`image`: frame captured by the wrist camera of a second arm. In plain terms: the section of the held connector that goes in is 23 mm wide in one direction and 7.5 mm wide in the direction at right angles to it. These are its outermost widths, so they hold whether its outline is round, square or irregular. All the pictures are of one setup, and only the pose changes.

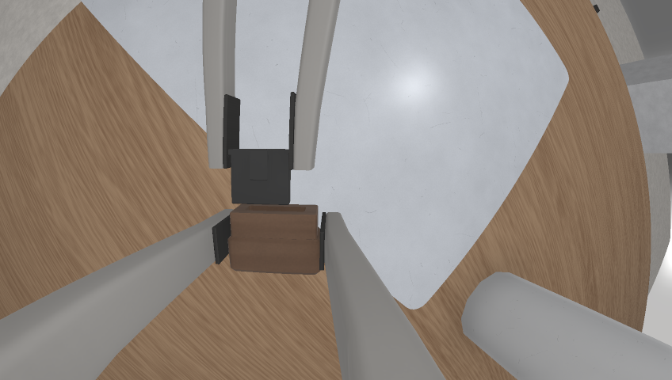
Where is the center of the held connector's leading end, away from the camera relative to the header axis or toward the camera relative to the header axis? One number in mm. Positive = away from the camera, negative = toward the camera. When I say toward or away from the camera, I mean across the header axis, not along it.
1.4

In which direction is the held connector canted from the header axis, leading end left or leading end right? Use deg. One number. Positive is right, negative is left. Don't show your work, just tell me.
0

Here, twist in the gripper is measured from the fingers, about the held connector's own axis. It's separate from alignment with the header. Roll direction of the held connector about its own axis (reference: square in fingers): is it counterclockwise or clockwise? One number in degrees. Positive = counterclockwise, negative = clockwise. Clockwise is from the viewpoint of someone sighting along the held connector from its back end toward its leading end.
5

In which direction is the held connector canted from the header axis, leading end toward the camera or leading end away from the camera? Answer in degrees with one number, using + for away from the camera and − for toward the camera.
0
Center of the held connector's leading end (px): [261, 202]

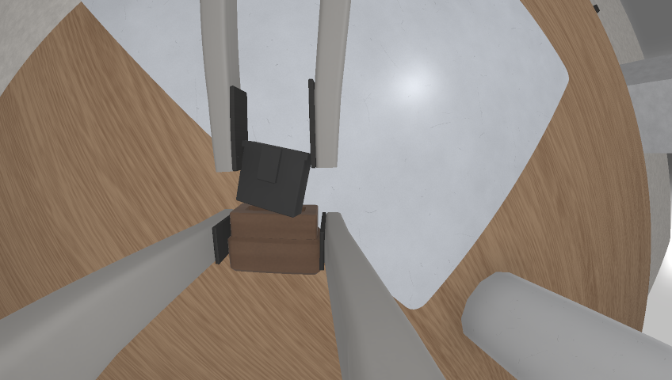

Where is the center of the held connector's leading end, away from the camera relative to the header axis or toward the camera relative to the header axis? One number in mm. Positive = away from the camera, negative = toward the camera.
-13.1

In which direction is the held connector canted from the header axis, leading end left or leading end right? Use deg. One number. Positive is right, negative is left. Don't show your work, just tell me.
-10

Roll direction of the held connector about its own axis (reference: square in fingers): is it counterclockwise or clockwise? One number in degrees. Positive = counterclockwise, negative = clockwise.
-13

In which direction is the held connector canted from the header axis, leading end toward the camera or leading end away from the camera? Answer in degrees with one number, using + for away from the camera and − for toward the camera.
2
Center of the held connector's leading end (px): [267, 207]

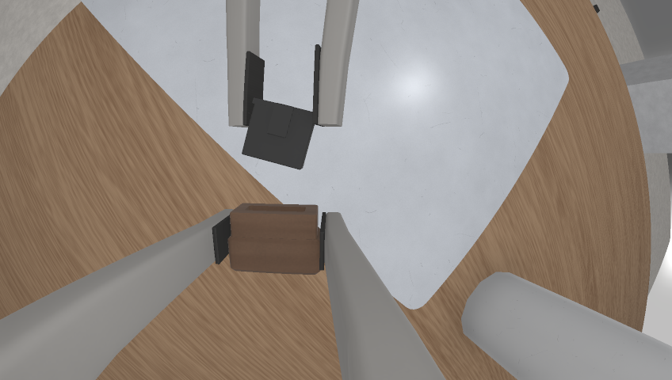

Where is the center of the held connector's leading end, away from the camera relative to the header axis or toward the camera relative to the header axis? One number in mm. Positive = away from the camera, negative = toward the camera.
-3.9

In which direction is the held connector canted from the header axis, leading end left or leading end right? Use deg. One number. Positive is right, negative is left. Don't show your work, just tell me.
-14

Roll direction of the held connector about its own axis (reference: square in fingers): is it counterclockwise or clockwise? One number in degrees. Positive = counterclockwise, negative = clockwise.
10
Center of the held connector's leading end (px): [272, 161]
